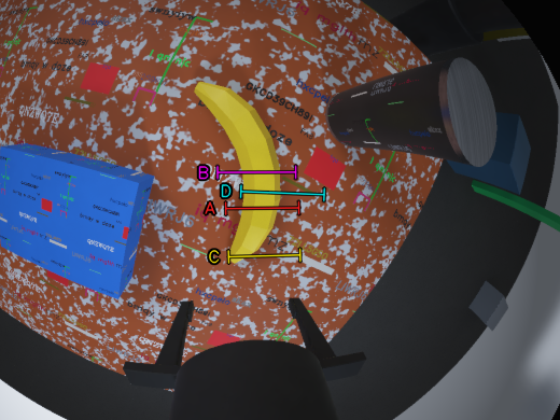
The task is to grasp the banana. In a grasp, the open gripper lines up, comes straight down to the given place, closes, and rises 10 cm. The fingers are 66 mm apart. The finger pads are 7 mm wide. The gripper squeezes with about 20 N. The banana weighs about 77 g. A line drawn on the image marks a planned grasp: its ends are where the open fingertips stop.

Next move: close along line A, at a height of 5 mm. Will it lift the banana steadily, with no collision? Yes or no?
Yes
